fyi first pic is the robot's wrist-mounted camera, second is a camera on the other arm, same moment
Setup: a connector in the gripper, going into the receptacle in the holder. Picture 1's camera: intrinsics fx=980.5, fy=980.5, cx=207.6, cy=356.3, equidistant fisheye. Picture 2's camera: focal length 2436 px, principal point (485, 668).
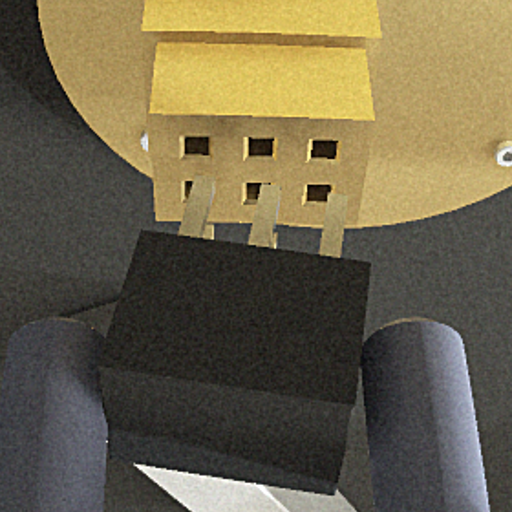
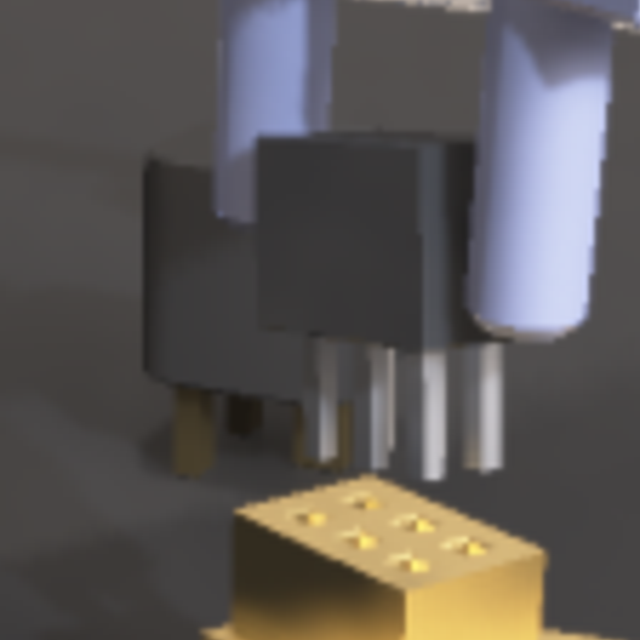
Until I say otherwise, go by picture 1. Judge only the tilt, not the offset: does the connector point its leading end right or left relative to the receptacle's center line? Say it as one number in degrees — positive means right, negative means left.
+9
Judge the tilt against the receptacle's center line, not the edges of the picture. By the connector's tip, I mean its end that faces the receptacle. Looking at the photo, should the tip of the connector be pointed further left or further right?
It should be pointed further left.
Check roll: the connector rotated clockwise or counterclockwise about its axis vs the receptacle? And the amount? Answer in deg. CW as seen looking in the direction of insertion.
0°
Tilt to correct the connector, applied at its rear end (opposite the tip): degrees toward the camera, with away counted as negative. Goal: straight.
-4°
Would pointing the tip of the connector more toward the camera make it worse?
No
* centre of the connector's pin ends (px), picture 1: (269, 215)
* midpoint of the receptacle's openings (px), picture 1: (259, 172)
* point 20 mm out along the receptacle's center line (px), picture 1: (259, 295)
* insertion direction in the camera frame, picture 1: [0.03, -0.82, 0.57]
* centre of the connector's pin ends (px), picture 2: (401, 462)
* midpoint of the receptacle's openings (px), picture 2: (387, 530)
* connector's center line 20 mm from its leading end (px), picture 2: (399, 266)
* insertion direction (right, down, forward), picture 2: [-0.07, 0.91, 0.41]
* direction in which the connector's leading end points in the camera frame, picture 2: [0.00, 0.96, 0.26]
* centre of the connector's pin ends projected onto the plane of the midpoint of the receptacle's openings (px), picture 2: (397, 533)
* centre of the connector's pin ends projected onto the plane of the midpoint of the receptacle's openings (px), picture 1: (268, 171)
